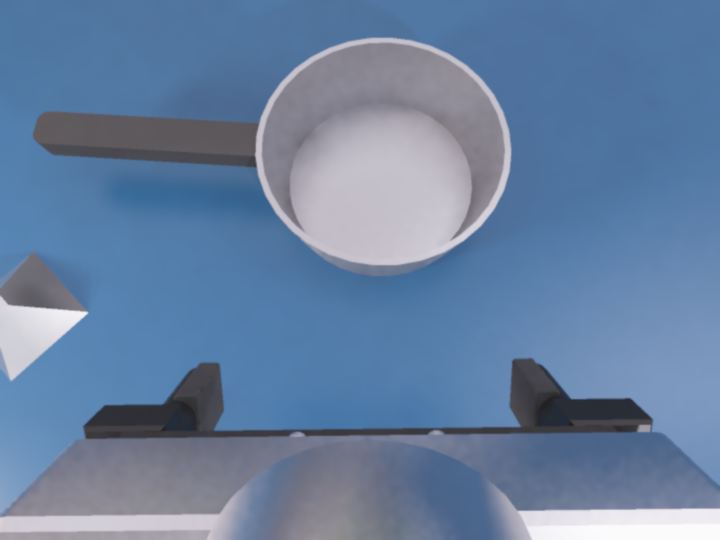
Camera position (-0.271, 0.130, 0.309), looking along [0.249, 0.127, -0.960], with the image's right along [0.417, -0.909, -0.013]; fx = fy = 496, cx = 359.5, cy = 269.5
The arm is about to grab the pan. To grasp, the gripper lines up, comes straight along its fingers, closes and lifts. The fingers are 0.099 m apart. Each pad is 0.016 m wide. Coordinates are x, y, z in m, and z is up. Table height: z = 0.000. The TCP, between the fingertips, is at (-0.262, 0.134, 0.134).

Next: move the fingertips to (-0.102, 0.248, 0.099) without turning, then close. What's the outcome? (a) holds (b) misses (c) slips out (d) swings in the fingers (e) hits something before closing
b
